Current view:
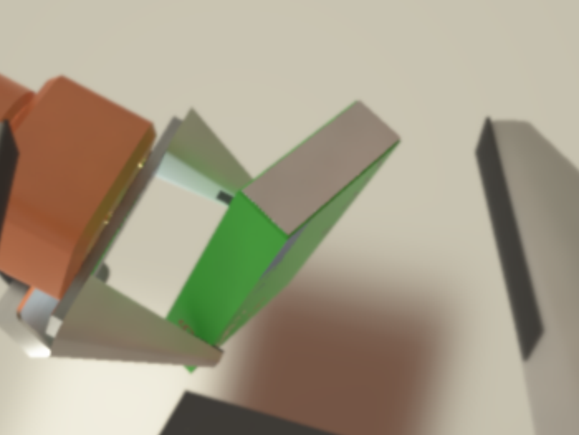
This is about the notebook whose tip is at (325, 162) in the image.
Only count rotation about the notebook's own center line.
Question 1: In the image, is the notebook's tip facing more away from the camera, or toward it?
Toward
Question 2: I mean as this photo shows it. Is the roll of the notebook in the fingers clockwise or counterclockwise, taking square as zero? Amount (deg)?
Clockwise, 21°
